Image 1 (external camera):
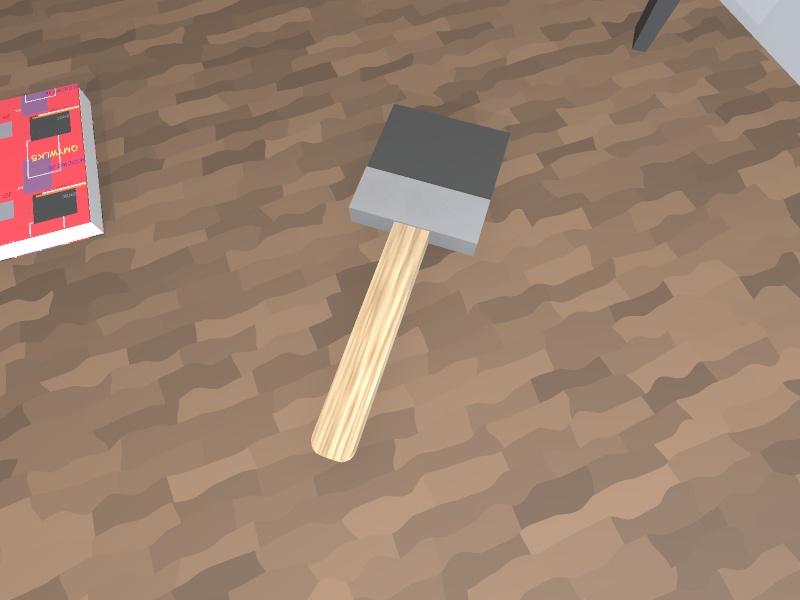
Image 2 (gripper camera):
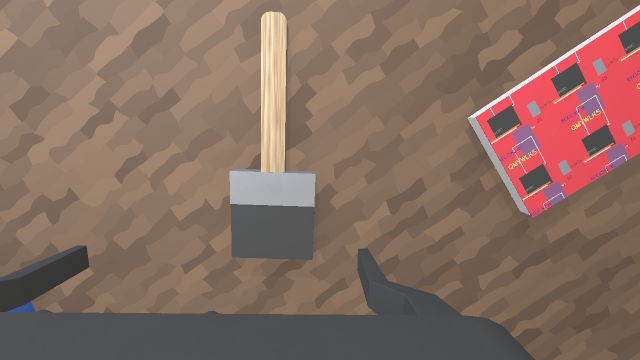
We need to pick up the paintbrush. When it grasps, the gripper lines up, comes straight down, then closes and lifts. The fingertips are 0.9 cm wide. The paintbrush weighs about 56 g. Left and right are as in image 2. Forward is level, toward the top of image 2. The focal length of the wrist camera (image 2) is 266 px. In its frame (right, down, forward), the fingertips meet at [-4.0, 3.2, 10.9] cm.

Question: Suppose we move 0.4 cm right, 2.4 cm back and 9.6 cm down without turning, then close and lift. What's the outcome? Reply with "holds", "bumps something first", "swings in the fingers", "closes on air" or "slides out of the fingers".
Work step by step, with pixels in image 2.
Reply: Open fingertips: [203, 229] and [344, 231]
Their height above the table: 1.6 cm
Way in: clear.
Between the pads: nothing. They close 0.4 cm short of it.
Answer: closes on air

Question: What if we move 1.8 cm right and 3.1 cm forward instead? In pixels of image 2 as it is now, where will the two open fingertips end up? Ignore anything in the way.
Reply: [122, 181] and [405, 185]

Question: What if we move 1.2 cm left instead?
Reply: [59, 256] and [329, 259]

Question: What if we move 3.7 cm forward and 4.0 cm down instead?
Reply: [141, 157] and [348, 160]

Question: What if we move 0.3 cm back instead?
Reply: [89, 263] and [357, 265]
